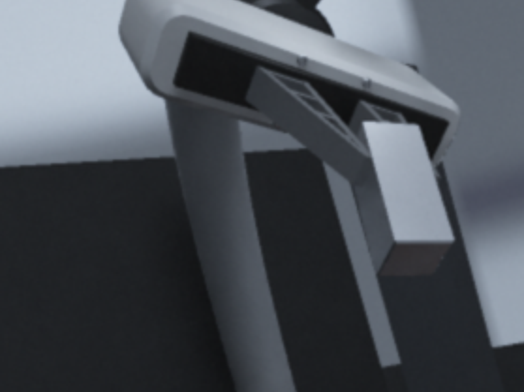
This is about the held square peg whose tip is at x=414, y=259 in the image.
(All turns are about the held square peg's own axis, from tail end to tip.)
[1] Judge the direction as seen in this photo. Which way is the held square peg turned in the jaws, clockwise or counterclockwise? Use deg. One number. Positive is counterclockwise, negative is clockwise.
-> 16
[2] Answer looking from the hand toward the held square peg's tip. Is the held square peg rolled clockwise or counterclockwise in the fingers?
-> Clockwise
